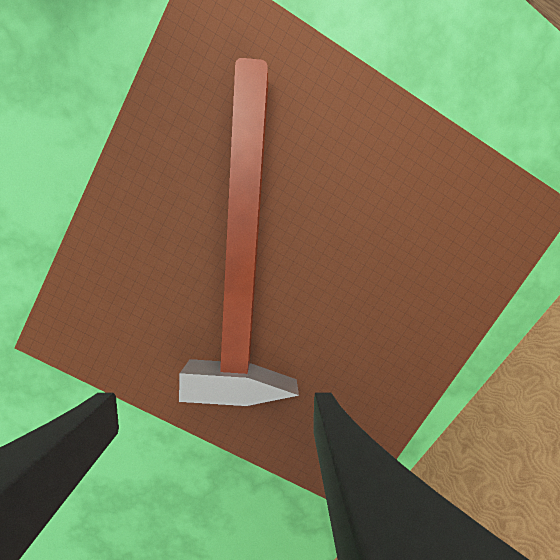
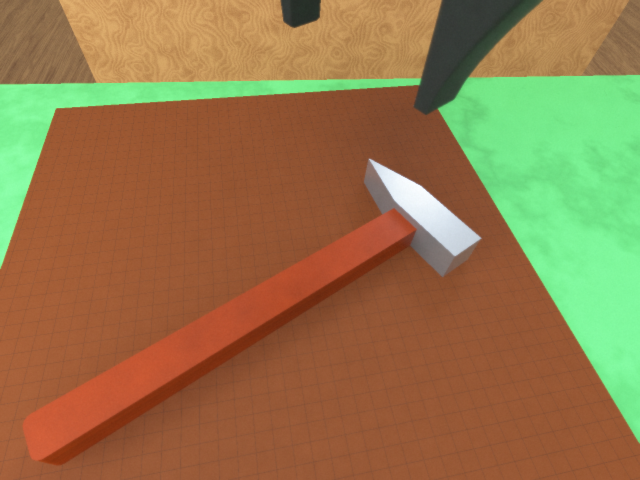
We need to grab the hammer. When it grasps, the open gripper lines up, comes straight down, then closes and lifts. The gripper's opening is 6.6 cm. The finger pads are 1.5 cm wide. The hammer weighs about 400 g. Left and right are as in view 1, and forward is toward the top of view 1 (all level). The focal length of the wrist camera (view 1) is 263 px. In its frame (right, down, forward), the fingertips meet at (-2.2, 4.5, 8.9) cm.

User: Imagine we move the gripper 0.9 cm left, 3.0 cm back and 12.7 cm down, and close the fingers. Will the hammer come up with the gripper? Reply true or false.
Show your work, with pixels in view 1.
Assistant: Open fingertips: (201, 345) and (280, 345)
Their height above the table: 1.0 cm
Way in: clear.
The fingers overlap it by 0.8 cm from their tips.
Width at the pads: 2.2 cm
Once gripped, the pads press on it head-on.
Weight: about 400 g
Center of mass: (232, 363), 1.5 cm horizontally from the middle of where it's gripped
The pads can hold that.
Answer: true

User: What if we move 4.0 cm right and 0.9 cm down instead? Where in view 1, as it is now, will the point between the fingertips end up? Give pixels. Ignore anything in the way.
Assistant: (328, 395)

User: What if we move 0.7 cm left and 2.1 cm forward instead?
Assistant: (192, 352)

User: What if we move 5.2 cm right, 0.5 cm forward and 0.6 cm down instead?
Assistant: (364, 387)

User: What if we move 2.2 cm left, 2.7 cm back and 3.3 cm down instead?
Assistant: (188, 417)

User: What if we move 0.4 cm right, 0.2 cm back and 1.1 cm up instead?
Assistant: (222, 443)

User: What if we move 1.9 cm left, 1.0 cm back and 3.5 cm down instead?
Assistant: (192, 382)

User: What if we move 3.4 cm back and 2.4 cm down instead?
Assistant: (231, 446)

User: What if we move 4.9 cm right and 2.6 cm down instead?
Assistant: (342, 371)
